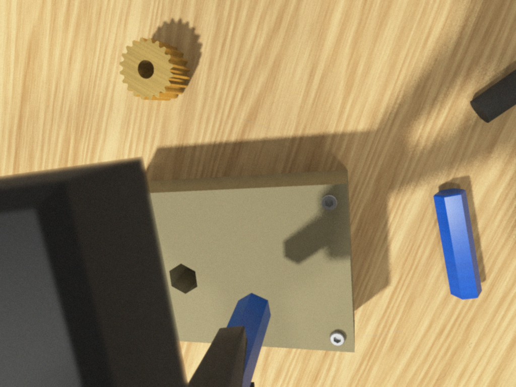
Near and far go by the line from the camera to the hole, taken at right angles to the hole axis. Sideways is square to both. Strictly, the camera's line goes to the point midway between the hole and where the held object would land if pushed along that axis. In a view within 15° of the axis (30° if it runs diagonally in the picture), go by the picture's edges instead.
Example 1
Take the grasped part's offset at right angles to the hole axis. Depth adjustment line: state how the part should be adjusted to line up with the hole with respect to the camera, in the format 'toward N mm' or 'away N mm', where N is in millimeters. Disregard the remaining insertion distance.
away 22.0 mm
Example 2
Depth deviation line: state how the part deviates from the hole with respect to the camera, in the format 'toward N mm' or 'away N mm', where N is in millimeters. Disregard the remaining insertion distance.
toward 22.0 mm
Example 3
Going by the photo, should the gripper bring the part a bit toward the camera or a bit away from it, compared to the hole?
A bit away from the camera, 22.0 mm.
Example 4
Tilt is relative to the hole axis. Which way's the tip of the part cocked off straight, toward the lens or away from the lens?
Toward
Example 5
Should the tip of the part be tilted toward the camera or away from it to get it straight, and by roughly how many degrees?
Away from the camera, 6°
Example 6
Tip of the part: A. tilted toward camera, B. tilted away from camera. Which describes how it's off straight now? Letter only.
A
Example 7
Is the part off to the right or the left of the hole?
It's off to the right.
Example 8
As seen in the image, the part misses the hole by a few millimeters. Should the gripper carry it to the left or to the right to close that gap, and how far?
To the left, 23.9 mm
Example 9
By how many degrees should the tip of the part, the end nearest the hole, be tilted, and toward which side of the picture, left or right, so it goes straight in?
5° to the right
